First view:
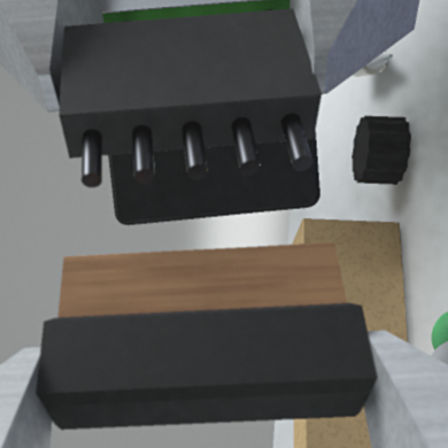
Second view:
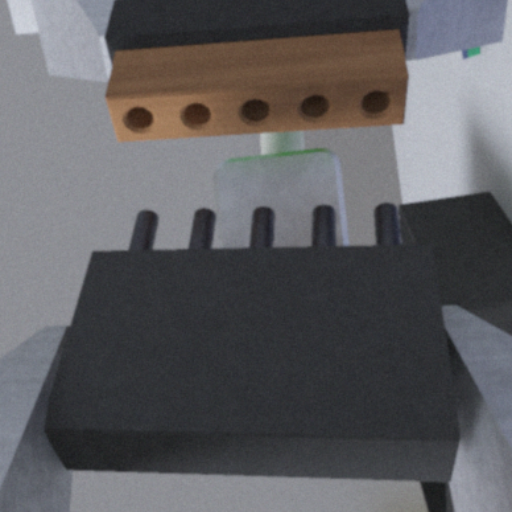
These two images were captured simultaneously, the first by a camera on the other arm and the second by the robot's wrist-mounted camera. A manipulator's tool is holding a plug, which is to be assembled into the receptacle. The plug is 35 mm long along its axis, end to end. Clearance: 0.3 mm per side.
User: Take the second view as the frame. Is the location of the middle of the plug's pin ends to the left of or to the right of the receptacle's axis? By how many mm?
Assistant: right, 1.1 mm
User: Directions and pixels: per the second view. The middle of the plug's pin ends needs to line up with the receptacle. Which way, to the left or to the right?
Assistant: left
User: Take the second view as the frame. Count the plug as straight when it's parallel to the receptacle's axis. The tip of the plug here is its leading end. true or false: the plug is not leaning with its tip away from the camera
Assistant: false
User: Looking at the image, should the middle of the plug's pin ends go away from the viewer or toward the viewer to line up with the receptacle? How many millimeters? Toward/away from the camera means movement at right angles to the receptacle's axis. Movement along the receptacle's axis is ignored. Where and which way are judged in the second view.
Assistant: toward, 8.6 mm
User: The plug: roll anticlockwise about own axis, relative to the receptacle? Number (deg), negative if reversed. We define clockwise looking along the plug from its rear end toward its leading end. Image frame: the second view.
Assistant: 1.2
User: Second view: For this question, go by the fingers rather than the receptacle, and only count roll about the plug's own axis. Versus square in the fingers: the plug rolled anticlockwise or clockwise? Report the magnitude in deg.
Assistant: anticlockwise, 4.0°
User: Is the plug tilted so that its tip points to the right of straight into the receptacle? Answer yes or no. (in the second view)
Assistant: yes
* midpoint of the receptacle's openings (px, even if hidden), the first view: (198, 263)
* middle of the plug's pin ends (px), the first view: (197, 172)
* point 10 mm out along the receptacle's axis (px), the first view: (196, 213)
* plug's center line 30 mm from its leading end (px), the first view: (182, 54)
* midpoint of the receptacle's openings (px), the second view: (255, 112)
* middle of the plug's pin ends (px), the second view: (263, 214)
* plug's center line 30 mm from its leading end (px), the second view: (248, 414)
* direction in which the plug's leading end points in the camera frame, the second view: [0.09, -0.73, 0.68]
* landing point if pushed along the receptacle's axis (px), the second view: (263, 160)
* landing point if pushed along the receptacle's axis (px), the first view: (200, 227)
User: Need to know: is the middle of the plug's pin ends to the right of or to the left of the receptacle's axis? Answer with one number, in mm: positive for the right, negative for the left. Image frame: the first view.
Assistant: 0.5
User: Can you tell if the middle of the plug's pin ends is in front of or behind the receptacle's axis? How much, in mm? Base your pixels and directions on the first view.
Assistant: in front, 8.7 mm
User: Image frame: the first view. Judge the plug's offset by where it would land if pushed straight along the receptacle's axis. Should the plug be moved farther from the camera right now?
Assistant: Yes
